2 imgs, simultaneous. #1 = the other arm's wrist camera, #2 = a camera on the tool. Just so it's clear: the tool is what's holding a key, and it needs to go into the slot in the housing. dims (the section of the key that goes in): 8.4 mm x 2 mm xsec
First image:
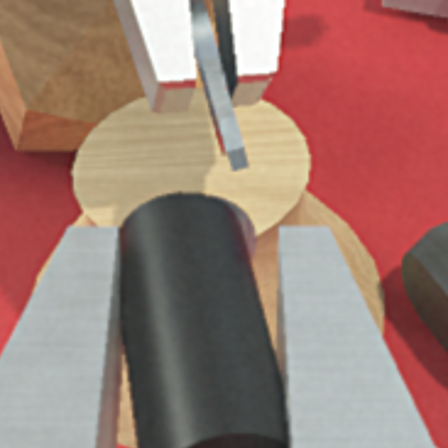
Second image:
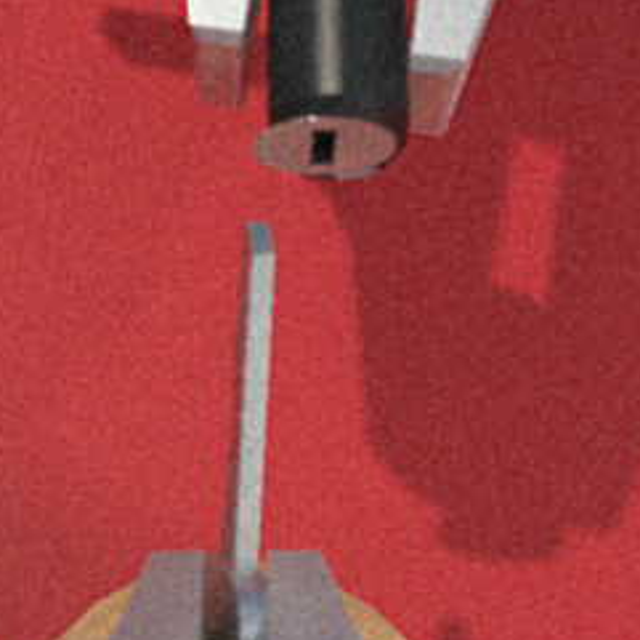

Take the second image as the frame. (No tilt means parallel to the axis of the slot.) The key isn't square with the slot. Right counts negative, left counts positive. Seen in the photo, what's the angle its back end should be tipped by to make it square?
-4°

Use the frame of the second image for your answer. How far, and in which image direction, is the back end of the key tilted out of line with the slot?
4° to the left

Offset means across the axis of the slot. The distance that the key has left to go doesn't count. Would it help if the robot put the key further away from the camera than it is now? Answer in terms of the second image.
Yes

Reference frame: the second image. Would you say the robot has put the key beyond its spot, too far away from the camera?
No

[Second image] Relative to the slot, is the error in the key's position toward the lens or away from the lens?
Toward the lens

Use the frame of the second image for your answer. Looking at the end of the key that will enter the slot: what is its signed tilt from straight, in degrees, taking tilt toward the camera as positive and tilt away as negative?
19°

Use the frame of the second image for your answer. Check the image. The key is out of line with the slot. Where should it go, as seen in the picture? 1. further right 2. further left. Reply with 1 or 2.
1
